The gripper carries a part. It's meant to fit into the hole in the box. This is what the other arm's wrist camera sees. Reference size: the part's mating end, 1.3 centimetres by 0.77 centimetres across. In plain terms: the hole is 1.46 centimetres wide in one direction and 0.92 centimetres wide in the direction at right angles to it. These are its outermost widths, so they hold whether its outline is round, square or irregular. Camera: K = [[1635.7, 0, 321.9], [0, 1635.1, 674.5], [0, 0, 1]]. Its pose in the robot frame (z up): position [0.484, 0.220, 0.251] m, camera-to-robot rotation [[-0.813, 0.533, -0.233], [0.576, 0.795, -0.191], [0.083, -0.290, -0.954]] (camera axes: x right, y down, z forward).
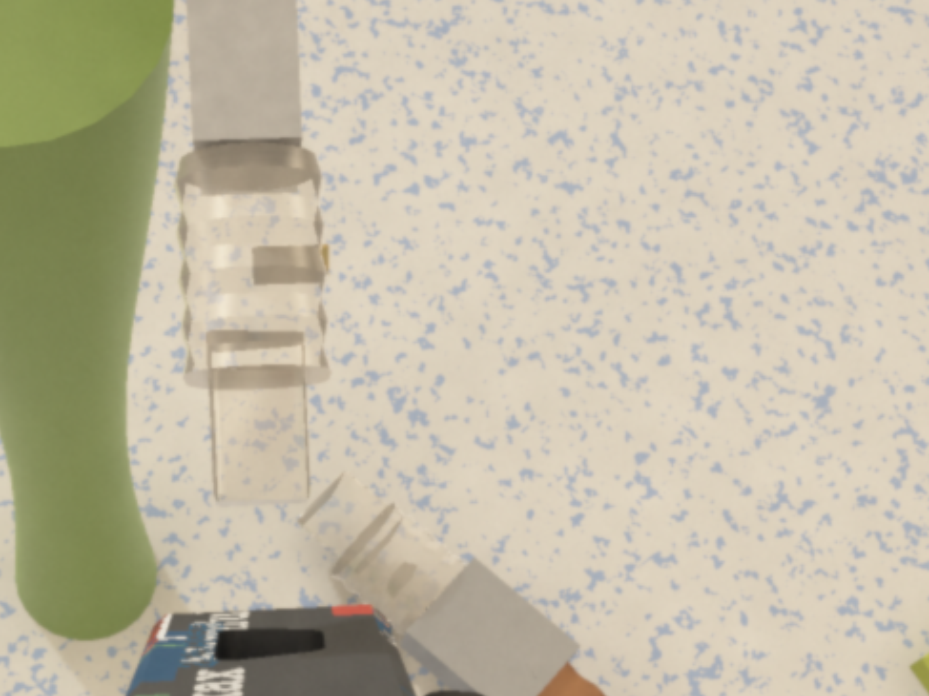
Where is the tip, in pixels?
[262, 502]
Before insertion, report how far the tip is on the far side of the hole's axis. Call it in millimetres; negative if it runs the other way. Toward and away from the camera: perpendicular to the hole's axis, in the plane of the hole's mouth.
-2.4
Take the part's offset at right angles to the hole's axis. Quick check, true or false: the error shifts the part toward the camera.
True
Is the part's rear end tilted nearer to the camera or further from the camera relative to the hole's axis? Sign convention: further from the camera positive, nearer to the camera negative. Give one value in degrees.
8
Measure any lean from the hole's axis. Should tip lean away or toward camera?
away
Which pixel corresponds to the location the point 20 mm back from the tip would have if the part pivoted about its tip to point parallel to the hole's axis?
[250, 248]
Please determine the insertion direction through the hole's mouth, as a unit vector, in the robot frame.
[0.44, 0.76, -0.48]
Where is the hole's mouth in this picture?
[270, 642]
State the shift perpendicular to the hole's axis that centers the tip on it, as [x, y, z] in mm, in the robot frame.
[-0.8, -0.9, -2.1]
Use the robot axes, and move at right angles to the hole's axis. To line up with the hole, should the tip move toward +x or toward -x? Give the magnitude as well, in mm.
0.8 mm -x
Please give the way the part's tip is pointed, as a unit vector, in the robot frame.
[0.48, 0.80, -0.35]
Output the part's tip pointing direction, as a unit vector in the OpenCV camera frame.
[0.04, 1.00, 0.07]
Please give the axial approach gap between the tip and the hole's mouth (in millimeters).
12.0
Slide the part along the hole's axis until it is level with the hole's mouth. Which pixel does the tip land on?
[269, 647]
